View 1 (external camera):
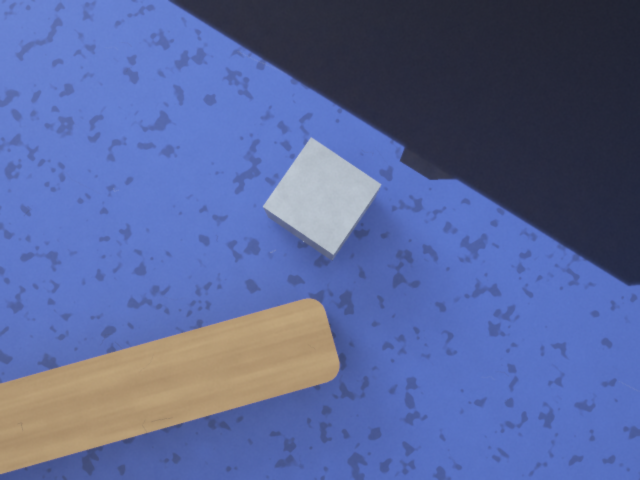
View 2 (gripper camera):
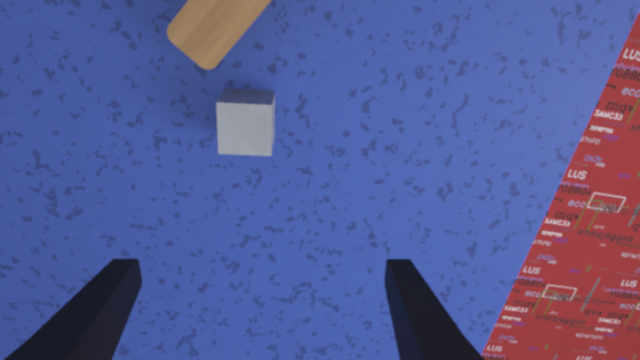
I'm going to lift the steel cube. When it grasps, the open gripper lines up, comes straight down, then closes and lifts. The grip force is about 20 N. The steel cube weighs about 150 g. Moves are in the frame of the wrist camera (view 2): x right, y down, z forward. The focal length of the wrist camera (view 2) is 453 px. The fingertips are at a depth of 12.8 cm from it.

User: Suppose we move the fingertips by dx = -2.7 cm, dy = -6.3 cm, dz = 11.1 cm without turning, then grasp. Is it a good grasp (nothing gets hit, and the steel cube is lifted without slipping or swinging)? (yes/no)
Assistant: yes
